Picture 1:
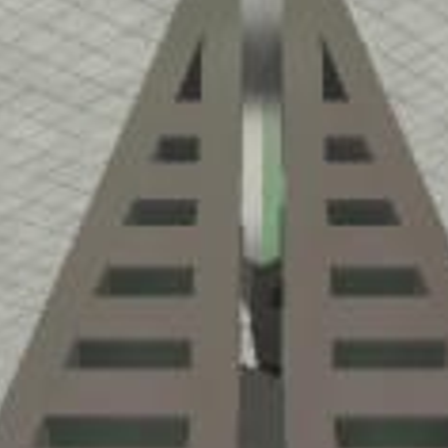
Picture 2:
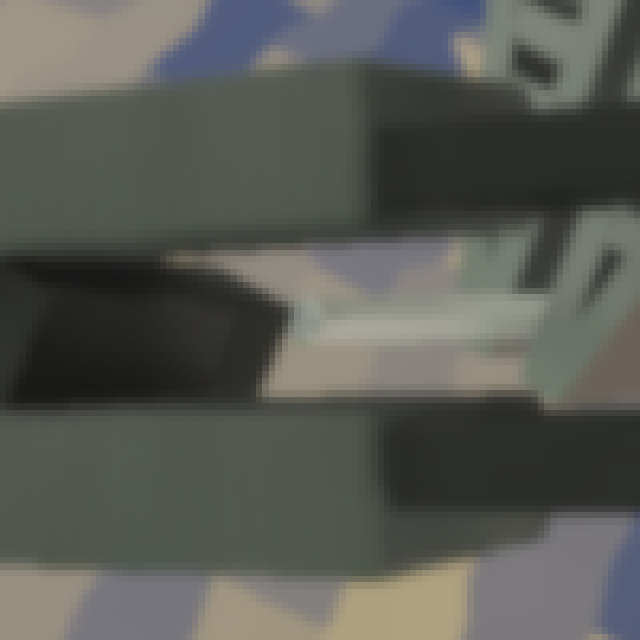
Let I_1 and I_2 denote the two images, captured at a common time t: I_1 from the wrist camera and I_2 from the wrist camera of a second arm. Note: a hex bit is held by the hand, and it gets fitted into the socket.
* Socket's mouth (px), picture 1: (289, 294)
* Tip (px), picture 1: (261, 248)
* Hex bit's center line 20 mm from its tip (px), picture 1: (261, 129)
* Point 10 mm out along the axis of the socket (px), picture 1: (279, 231)
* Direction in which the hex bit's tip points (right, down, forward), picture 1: [0.00, 0.70, 0.71]
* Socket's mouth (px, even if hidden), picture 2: (231, 340)
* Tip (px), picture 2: (300, 320)
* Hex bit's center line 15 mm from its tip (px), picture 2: (444, 318)
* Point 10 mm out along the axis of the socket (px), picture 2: (319, 347)
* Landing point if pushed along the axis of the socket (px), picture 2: (220, 313)
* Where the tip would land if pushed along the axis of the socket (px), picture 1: (271, 305)

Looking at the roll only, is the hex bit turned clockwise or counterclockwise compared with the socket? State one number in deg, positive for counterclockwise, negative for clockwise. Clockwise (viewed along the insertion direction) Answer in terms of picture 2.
2

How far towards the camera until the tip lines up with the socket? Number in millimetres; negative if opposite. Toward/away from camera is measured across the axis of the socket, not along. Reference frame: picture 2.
1.1

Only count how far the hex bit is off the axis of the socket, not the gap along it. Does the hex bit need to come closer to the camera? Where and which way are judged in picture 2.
Yes.

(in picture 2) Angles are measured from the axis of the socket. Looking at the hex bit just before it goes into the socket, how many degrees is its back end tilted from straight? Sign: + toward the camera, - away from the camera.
+8°

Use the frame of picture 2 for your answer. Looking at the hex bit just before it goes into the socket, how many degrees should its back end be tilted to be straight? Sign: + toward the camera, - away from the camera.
-8°

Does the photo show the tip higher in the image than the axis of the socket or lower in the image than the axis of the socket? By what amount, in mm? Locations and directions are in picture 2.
1.8 mm higher

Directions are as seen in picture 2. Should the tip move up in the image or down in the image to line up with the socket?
Down
